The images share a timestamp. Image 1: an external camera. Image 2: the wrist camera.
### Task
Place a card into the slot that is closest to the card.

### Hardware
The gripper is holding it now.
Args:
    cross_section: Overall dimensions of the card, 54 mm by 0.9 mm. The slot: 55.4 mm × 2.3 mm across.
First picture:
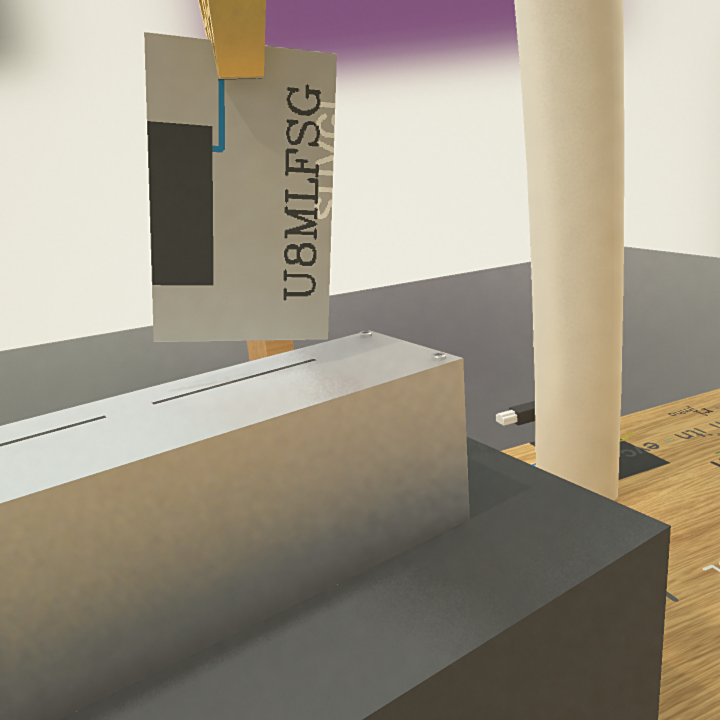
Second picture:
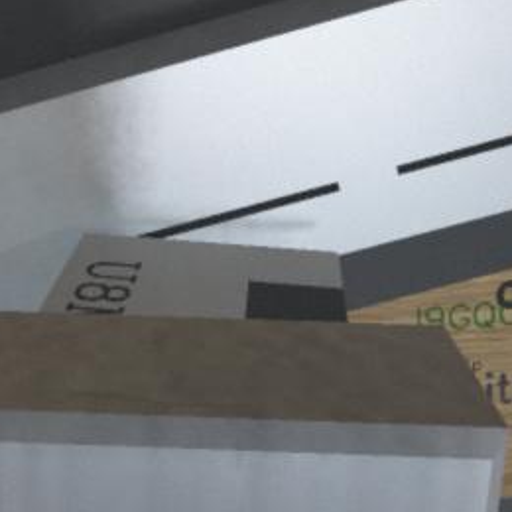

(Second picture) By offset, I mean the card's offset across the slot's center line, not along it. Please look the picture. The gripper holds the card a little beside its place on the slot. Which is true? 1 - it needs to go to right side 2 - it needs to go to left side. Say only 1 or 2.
1
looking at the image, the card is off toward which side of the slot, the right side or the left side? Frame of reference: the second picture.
the left side
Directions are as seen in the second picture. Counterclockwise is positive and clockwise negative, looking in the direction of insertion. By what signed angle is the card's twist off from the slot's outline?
-17°
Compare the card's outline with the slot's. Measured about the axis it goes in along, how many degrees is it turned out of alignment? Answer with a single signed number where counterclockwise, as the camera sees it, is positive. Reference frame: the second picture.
-17 degrees
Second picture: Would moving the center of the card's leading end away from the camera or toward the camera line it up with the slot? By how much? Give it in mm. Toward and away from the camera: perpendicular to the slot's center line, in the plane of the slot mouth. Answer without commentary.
Toward, 0.7 mm
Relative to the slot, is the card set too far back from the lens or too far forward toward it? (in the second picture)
Too far back from the lens, 0.7 mm.
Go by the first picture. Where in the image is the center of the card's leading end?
(243, 340)
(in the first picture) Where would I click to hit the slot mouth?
(239, 380)
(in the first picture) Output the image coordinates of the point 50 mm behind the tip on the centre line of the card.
(244, 175)
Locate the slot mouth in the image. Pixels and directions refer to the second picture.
(220, 218)
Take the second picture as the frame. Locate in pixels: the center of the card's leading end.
(208, 243)
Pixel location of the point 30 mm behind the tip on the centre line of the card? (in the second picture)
(194, 310)
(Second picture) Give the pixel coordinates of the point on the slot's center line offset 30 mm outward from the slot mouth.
(231, 271)
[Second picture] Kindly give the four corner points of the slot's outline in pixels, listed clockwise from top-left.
(102, 244), (337, 181), (340, 191), (104, 254)
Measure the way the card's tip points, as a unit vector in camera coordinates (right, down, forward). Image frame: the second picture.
[0.14, -0.25, 0.96]
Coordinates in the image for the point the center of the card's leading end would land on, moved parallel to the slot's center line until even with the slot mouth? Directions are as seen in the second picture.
(205, 224)
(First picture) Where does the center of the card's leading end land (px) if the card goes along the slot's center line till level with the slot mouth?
(249, 376)
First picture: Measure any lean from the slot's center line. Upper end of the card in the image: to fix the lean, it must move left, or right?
left
